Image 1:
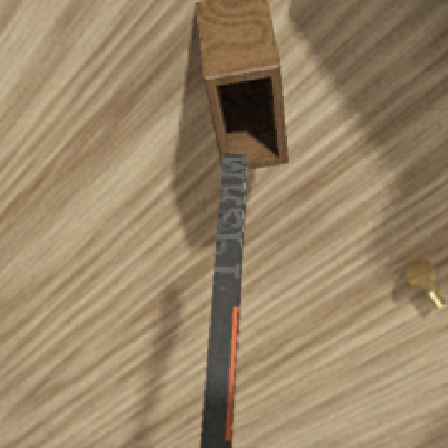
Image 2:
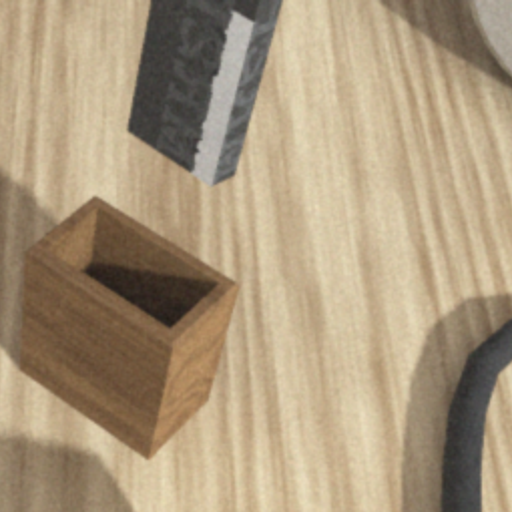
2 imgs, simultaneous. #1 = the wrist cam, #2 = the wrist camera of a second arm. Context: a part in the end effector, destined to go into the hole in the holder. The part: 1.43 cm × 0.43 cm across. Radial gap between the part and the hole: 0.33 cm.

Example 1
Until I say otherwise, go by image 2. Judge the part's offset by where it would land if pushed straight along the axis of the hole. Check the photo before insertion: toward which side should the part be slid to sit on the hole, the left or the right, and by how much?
The left, 3.5 mm
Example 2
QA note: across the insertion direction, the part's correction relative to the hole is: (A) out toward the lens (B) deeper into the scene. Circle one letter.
A
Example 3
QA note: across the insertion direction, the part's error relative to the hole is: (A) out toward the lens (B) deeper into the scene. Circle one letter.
B
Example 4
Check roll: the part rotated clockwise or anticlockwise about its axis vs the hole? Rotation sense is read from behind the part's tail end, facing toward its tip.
Clockwise
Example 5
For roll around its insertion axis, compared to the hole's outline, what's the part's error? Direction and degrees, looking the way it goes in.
Clockwise 8°
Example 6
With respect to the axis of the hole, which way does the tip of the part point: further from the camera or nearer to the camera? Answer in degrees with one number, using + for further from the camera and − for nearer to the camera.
-9
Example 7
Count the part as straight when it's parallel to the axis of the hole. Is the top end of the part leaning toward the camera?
No
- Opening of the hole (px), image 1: (249, 124)
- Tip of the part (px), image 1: (234, 181)
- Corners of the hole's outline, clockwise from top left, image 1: (215, 85), (271, 76), (279, 159), (230, 167)
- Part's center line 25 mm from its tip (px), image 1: (227, 288)
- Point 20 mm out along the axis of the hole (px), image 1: (260, 193)
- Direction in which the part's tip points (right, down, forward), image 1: [0.04, -0.89, 0.46]
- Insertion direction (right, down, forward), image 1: [-0.10, -0.85, 0.51]
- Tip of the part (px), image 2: (179, 153)
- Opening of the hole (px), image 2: (132, 265)
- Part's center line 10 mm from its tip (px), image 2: (197, 78)
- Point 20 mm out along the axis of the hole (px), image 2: (151, 146)
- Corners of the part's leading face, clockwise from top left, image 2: (126, 131), (150, 121), (234, 176), (211, 187)
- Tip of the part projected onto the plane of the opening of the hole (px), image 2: (161, 253)
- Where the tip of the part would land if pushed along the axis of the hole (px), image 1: (227, 122)
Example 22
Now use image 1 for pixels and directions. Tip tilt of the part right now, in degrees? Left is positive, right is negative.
-9°
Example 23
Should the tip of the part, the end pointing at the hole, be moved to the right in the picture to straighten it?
No
